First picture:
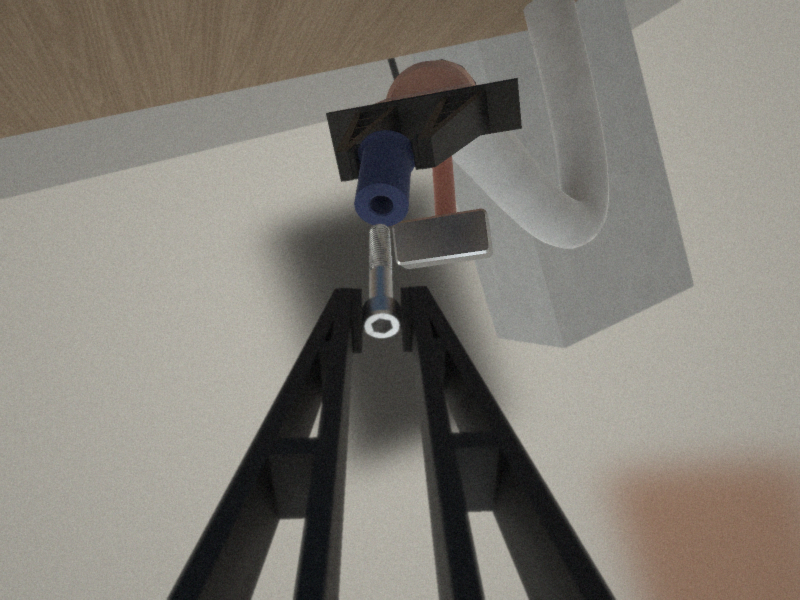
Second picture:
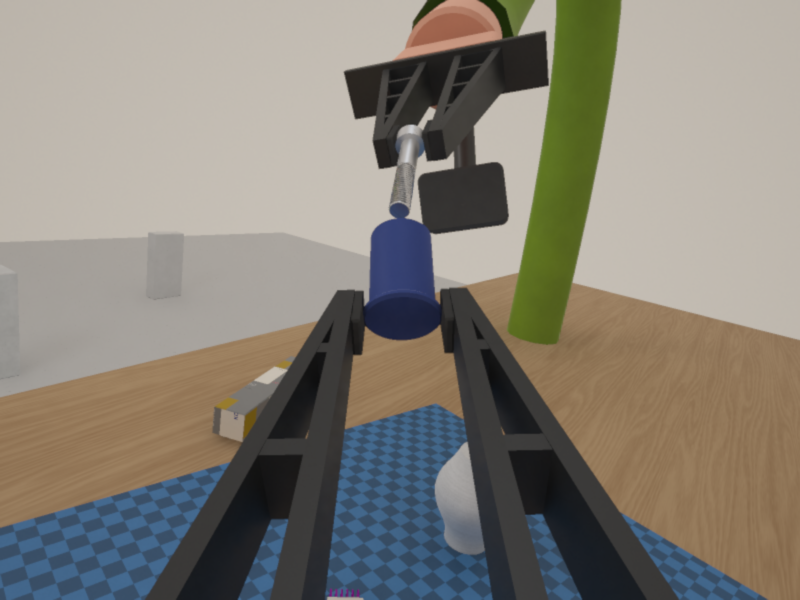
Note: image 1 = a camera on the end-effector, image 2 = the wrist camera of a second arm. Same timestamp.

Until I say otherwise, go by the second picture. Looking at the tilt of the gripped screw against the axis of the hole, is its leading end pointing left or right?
Left
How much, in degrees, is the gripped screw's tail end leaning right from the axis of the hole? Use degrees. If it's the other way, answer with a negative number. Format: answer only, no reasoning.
+7
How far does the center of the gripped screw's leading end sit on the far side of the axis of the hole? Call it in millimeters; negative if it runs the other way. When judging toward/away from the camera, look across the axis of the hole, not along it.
-2.0
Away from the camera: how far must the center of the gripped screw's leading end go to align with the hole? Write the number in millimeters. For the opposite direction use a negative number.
+2.0
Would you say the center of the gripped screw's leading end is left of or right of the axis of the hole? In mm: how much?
Left, 0.3 mm
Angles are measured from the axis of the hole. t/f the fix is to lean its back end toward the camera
true
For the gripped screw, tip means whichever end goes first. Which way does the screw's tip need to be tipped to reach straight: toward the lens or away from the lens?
Away from the lens, by 5°.
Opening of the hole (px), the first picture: (381, 205)
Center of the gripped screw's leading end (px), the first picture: (379, 231)
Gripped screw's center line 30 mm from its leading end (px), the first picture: (381, 303)
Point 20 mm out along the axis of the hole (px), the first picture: (375, 253)
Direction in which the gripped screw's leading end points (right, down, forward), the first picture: [-0.04, -0.68, 0.74]
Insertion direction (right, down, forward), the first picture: [0.05, -0.76, 0.65]
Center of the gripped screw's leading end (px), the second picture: (399, 210)
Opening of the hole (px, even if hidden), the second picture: (400, 240)
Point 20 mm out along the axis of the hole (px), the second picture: (399, 189)
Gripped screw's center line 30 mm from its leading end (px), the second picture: (409, 150)
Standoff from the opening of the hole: 9.0 mm
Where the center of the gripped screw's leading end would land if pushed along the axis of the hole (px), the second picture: (399, 234)
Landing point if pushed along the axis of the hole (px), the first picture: (382, 211)
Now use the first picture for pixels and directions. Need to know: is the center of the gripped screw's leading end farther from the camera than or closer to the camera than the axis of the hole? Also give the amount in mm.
Farther, 2.0 mm
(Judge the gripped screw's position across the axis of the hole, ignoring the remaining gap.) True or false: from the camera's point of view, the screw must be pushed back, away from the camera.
False
